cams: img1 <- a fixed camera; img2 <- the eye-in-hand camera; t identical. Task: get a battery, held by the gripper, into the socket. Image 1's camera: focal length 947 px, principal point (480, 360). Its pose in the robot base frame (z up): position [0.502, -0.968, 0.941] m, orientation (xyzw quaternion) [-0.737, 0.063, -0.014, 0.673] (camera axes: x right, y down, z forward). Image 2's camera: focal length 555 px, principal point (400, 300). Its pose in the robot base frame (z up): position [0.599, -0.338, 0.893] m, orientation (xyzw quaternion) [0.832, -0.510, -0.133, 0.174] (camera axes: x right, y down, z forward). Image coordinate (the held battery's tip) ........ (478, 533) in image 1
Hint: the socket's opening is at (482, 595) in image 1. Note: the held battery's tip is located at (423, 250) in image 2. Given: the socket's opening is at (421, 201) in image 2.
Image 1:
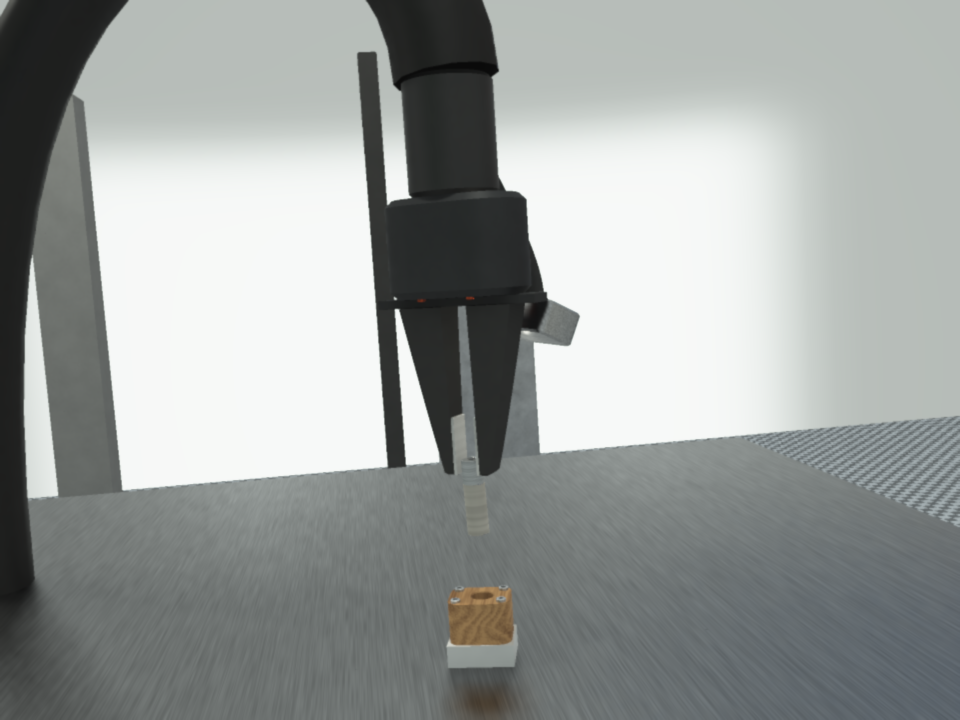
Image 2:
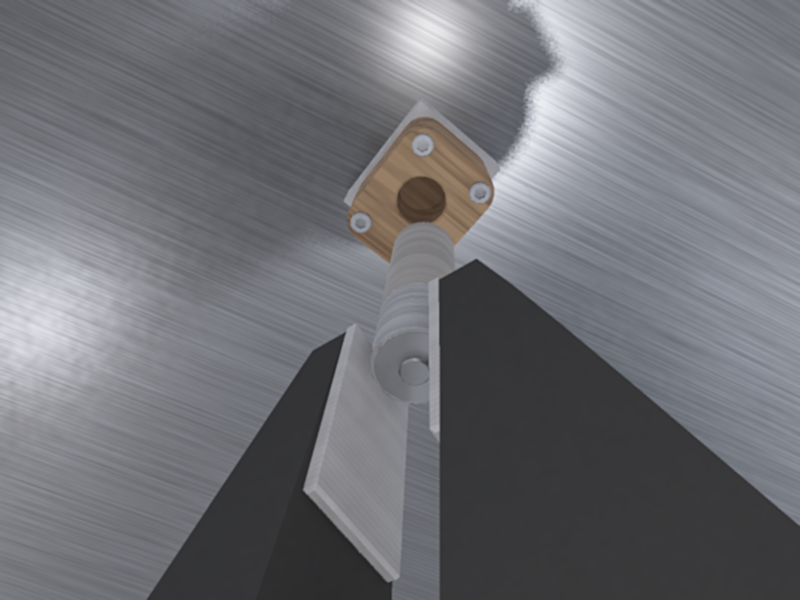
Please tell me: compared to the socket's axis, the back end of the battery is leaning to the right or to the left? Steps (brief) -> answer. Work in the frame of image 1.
Tip at (478, 533)
50 mm back along its center line: (471, 458)
If it were straight, that would be at (473, 458)
The difference has a component of 2.3 px to the left
At about 1.53 px/mm, that's 2.3 / 1.53 = 1.5 mm
Its back end leans asin(1.5 / 50) = 2° that way, so its tip points to the right
Answer: left
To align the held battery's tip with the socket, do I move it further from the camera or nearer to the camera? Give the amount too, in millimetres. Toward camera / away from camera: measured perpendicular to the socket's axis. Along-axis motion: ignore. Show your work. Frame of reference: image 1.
Image 1: tip at (478, 533), socket at (482, 595)
Image 2: tip at (423, 250), socket at (421, 201)
Let g be the gap along the axis, d the offset away from image 1's camera, and s the offset to the right in image 1
s ≈ 0.3 mm
In image 1 it looks 39.9 mm out along the axis: 0.94 g + 0.33 d = 39.9
In image 2 it looks 0.9 mm across the axis (right is positive): -0.86 d + 0.51 s = 0.9
Solving: g = 42.8 mm, d = -0.9 mm
Answer: 0.9 mm further
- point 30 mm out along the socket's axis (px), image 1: (479, 551)
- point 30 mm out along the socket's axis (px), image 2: (420, 232)
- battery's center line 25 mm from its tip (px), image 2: (420, 297)
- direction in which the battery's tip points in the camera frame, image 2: [0.06, -0.45, 0.89]
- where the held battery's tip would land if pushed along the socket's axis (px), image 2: (424, 202)
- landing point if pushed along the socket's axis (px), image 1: (482, 595)
